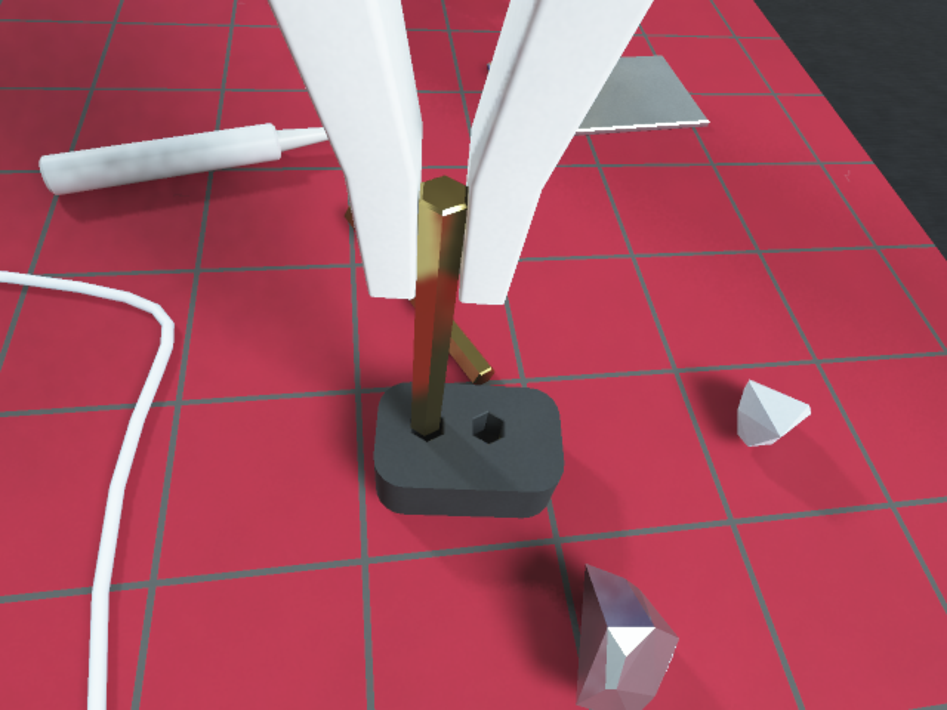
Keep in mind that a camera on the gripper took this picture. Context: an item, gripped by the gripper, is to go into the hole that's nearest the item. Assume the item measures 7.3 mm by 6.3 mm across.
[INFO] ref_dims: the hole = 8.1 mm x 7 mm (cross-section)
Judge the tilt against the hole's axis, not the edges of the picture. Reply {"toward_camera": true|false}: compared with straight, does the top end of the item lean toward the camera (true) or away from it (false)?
{"toward_camera": true}
